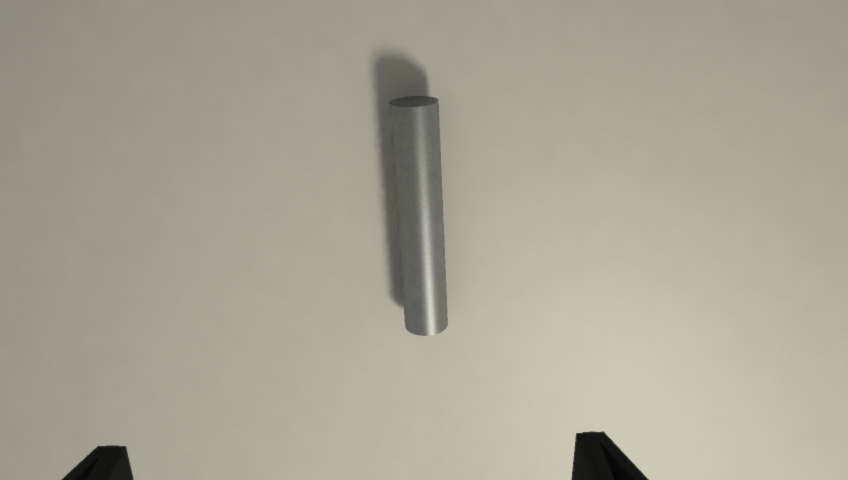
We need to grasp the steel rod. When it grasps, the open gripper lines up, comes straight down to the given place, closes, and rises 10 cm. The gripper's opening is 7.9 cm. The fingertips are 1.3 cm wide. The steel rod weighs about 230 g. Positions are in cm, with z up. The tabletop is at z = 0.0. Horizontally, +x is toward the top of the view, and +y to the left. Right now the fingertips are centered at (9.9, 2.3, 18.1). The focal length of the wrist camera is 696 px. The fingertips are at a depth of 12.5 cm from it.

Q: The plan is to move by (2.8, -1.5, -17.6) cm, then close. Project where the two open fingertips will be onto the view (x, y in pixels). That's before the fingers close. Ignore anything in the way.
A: (316, 101) and (515, 98)

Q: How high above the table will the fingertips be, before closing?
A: 0.5 cm

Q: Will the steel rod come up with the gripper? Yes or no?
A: Yes

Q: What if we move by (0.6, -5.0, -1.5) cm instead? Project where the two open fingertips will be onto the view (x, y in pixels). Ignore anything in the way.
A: (411, 389) and (806, 379)

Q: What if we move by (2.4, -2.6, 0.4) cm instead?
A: (263, 370) and (747, 357)
